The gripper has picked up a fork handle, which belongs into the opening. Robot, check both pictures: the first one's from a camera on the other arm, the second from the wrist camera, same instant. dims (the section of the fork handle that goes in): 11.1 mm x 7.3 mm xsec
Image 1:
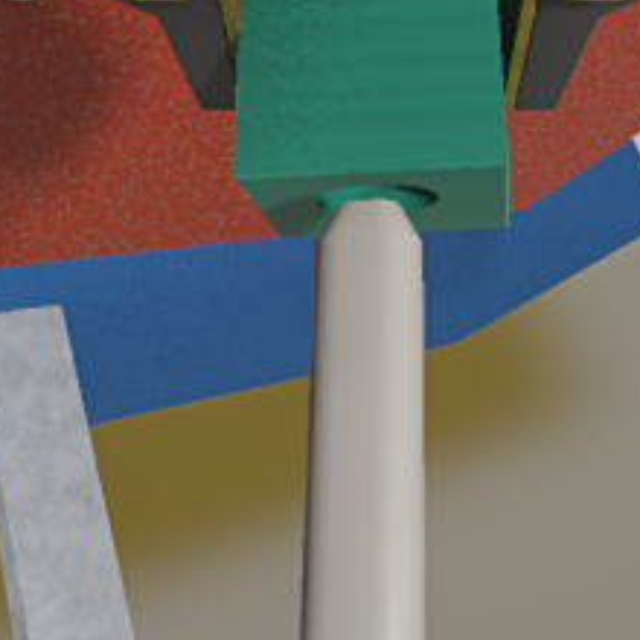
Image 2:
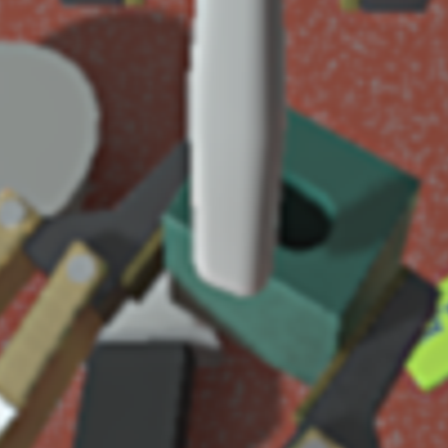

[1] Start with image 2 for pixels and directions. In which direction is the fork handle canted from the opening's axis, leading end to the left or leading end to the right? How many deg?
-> 0°
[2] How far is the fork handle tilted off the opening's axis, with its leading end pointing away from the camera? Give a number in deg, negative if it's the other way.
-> +2
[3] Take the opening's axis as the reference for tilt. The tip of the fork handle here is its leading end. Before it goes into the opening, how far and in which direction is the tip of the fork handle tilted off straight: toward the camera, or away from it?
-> 2° away from the camera
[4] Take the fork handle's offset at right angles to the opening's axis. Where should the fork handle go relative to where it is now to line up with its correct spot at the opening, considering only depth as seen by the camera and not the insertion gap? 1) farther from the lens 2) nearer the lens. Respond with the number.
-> 1
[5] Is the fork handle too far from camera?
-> No
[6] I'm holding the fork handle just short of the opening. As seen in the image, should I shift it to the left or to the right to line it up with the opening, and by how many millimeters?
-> To the right, 7 mm
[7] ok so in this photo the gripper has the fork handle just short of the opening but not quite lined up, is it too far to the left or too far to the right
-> too far to the left
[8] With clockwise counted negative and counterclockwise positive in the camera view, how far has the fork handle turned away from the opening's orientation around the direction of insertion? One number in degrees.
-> +10°
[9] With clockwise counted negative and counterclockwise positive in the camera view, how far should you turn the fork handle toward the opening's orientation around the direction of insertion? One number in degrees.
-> -10°
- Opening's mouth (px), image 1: [377, 199]
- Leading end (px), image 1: [368, 207]
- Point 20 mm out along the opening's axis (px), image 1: [379, 374]
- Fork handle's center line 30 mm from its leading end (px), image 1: [363, 522]
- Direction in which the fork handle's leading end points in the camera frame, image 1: [0.01, -0.90, 0.44]
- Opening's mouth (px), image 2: [287, 211]
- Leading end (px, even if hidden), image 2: [233, 274]
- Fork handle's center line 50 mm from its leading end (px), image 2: [237, 138]
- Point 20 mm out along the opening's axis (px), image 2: [292, 155]
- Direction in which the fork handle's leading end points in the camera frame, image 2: [0.00, 0.52, 0.86]
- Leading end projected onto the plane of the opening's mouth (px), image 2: [233, 287]
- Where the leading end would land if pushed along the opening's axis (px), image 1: [368, 160]
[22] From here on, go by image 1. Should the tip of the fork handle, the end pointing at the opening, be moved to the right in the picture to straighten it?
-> No
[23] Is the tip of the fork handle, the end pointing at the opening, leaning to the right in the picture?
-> Yes
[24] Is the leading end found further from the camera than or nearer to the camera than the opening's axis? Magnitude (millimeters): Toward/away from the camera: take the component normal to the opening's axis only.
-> Nearer, 14 mm
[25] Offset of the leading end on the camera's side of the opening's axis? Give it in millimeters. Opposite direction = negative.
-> +14
